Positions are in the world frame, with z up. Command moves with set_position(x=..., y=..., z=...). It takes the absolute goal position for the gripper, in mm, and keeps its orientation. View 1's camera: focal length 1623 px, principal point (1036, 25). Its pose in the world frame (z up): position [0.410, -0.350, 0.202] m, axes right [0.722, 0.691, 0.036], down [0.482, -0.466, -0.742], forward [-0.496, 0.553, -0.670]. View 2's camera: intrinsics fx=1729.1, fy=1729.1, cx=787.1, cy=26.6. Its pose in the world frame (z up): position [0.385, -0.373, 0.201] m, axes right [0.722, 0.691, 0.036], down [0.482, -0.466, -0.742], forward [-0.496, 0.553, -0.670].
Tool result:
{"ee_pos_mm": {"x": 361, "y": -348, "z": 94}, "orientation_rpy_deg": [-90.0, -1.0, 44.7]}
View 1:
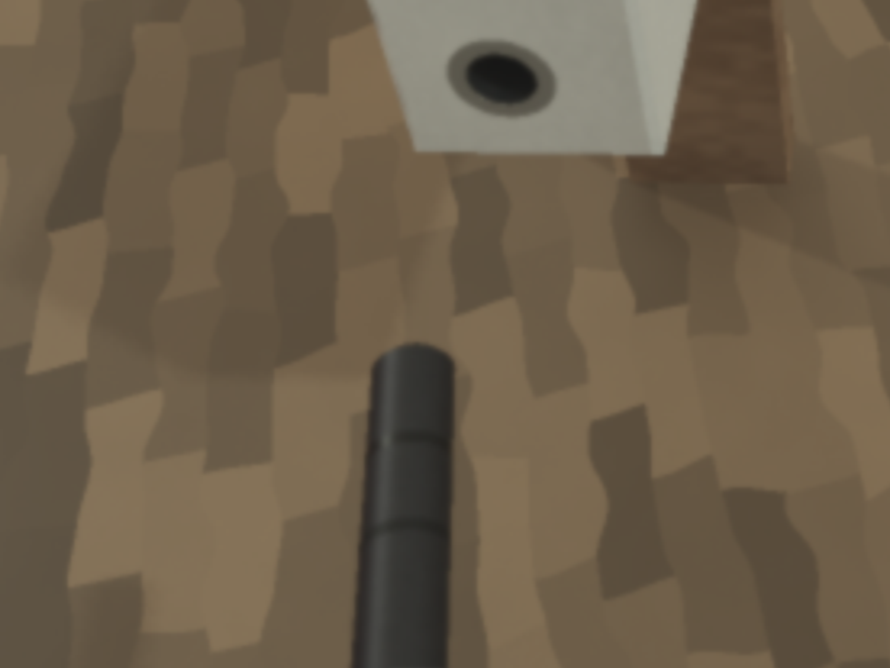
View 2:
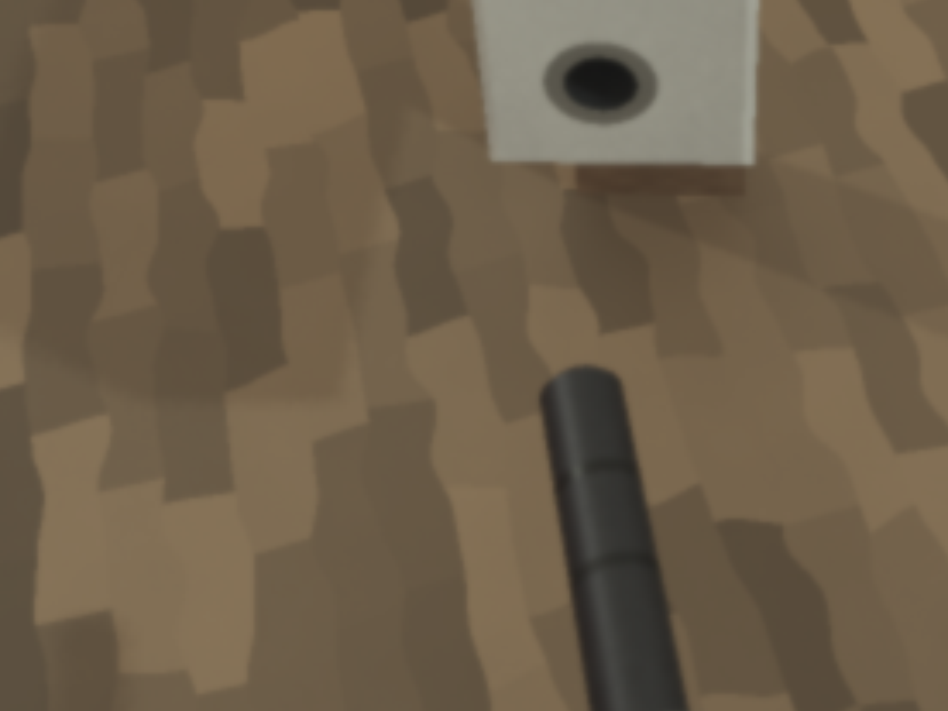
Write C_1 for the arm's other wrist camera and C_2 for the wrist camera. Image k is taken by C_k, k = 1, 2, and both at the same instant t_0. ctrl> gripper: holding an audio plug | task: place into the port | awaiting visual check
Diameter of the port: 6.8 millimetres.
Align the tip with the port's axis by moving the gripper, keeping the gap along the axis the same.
set_position(x=361, y=-348, z=94)
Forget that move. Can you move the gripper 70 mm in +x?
set_position(x=431, y=-348, z=94)
